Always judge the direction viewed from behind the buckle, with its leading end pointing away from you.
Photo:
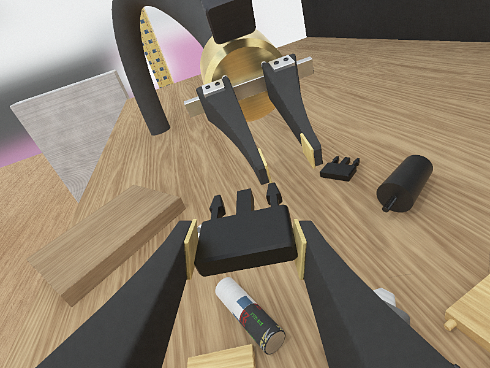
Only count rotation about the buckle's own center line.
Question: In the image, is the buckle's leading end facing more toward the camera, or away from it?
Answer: away
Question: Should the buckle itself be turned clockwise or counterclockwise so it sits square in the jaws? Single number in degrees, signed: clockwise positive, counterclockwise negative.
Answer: 16
